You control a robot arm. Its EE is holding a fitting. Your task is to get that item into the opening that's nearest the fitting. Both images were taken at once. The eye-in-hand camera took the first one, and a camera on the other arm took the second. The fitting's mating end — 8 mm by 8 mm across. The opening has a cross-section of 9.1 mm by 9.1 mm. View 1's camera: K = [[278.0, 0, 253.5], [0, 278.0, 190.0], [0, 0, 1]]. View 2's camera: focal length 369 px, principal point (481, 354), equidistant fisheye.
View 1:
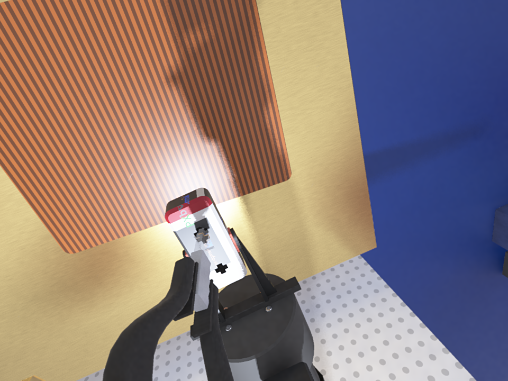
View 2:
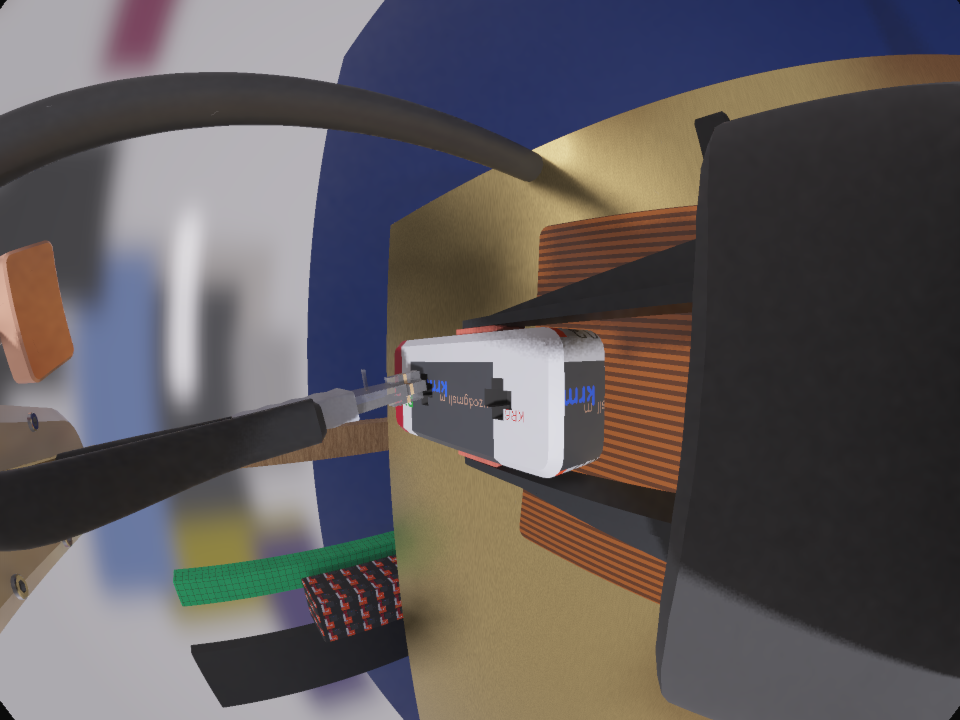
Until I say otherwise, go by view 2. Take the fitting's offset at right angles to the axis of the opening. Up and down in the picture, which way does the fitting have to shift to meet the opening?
Down
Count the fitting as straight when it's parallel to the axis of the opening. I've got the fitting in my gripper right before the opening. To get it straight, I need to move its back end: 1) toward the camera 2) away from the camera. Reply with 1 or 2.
2
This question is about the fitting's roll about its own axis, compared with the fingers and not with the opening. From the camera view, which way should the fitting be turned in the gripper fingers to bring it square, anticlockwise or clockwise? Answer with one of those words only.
anticlockwise
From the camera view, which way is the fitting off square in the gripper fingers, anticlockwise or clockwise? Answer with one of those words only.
clockwise
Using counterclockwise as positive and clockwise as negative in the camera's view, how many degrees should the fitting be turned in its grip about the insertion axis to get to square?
+8°
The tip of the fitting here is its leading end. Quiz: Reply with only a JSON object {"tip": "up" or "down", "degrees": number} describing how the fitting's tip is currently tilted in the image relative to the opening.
{"tip": "up", "degrees": 10}
